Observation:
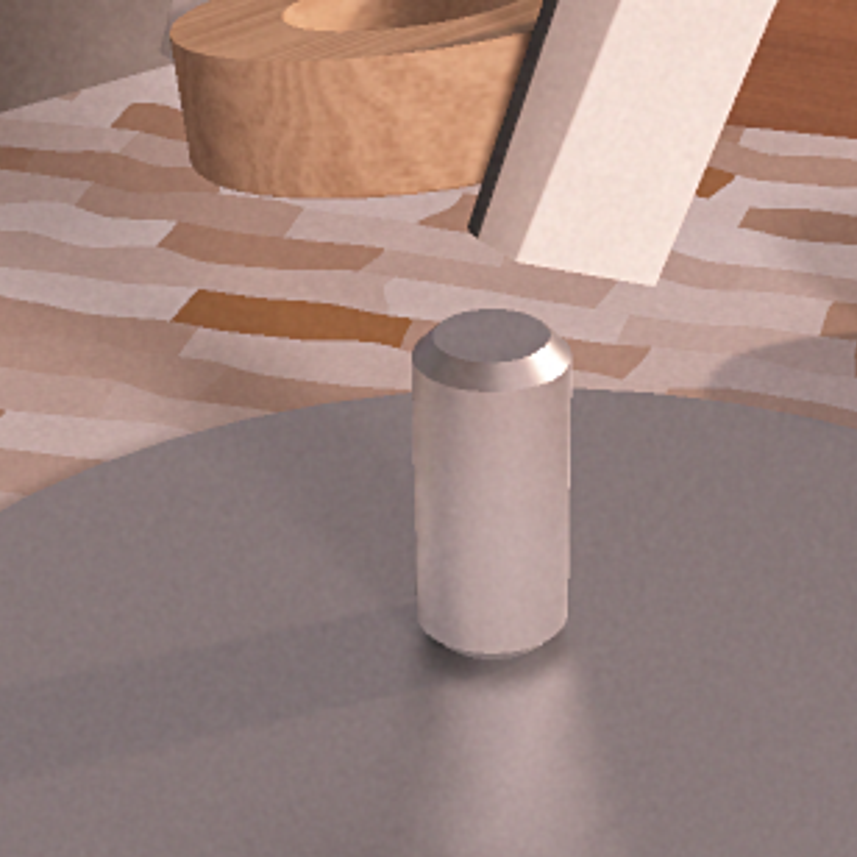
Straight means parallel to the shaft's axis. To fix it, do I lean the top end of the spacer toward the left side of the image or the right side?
Right side
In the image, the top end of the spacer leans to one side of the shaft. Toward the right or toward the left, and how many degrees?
Toward the left, 6.3°
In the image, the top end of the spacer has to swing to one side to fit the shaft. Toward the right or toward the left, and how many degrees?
Toward the right, 6.3°
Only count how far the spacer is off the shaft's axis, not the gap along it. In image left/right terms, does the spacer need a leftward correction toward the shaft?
No
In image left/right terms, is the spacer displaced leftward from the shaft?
Yes
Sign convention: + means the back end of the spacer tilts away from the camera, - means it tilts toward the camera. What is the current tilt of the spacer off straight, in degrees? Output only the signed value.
+8.8
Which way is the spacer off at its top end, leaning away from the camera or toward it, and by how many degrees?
Away from the camera, 8.8°
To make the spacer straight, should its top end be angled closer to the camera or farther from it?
It should be angled closer to the camera.
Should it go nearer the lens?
No
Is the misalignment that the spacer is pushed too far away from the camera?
No
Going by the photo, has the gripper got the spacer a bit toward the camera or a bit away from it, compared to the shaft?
A bit toward the camera, 4.3 mm.
